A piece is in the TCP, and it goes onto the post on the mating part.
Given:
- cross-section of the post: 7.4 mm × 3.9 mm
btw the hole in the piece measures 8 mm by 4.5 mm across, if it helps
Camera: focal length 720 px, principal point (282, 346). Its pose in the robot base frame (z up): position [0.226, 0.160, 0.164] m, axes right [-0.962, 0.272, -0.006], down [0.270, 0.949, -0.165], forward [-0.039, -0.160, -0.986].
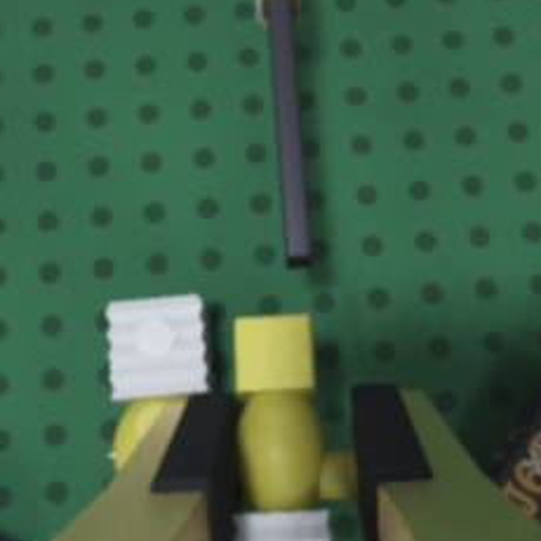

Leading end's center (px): (275, 328)
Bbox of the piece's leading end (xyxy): [233, 313, 311, 341]
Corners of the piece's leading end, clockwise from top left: (233, 317), (310, 313), (311, 337), (244, 341)
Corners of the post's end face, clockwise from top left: (286, 256), (312, 254), (311, 268), (286, 269)
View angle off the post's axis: 74°
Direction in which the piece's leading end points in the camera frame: [-0.05, -0.97, 0.23]
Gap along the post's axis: 10 mm
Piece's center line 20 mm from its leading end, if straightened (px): (284, 461)
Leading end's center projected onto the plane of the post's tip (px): (270, 267)
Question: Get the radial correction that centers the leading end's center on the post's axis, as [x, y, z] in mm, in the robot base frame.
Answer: [-4.2, 0.9, 1.5]
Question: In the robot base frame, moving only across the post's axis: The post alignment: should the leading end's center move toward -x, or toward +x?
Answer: -x
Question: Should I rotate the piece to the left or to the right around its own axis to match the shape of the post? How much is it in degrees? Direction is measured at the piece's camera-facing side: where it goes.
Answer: 2° right
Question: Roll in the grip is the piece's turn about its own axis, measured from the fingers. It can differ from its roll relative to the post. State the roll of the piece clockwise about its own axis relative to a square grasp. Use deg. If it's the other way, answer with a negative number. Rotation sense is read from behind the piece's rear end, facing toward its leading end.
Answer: 0
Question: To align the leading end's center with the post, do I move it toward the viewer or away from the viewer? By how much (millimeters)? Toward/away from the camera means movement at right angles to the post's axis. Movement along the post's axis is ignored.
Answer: 1 mm toward
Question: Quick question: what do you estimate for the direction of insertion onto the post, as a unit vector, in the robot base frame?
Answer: [-0.20, -0.98, 0.00]
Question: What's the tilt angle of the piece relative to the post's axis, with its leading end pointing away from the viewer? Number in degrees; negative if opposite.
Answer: 4
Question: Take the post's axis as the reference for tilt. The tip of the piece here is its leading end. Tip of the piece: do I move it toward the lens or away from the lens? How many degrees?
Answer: Toward the lens, 4°
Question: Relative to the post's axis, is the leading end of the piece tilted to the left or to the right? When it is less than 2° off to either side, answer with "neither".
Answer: neither
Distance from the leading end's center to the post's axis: 5 mm
